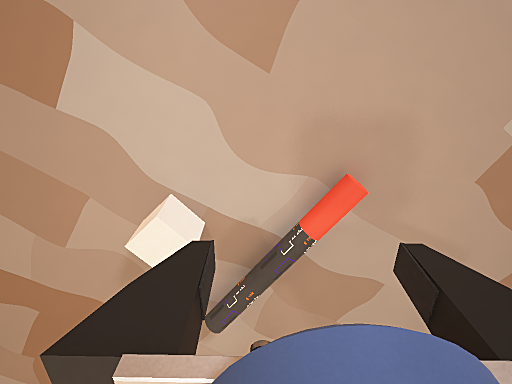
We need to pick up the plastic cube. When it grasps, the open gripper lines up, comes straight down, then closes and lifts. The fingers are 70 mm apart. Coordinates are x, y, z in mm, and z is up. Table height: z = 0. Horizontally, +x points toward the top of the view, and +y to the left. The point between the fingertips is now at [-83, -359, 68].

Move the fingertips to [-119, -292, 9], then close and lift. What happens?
It slips out as the fingers close.

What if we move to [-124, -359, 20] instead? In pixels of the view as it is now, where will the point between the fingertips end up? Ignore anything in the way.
[289, 262]

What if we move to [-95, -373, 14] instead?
[315, 214]
